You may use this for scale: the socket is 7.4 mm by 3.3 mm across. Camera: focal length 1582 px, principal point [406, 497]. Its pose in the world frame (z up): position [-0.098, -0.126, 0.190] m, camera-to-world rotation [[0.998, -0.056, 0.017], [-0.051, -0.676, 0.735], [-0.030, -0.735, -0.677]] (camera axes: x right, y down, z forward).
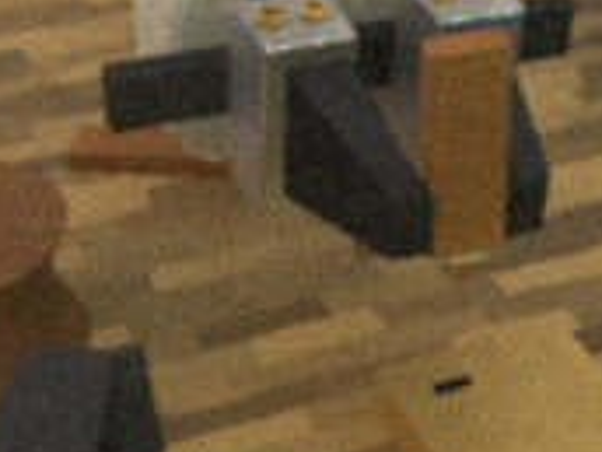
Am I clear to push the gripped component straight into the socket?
Not yet. Roll the gripped component 10° anticlockwise, as seen from its top. Move the gripped component 2.3 mm to the left and 2.5 mm nearer to the camera. Then slide it straight in.
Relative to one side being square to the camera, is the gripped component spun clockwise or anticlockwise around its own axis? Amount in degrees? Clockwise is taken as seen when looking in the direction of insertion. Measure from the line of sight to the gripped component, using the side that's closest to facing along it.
Can't tell exactly from this view: probably between 10° clockwise and 26° anticlockwise. I'd look again from closer, or from another side.
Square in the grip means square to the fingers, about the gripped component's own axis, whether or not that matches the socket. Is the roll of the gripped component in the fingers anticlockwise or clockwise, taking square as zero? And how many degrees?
Unclear from this view: probably between 29° clockwise and 6° anticlockwise. I'd look again from closer, or from another side.
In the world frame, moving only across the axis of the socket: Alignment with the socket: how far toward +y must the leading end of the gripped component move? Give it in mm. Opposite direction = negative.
-2.3
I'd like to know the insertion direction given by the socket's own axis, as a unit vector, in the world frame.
[0.00, 0.00, -1.00]
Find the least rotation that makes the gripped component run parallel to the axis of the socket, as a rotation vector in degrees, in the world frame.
[-2, -1, 0]
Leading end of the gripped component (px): [464, 278]
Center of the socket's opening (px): [452, 385]
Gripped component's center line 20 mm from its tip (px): [465, 179]
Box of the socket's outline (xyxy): [430, 374, 474, 395]
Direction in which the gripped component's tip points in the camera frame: [0.02, 0.72, 0.70]
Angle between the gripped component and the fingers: 87°
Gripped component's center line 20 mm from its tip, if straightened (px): [463, 178]
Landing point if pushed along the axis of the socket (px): [464, 376]
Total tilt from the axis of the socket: 2°
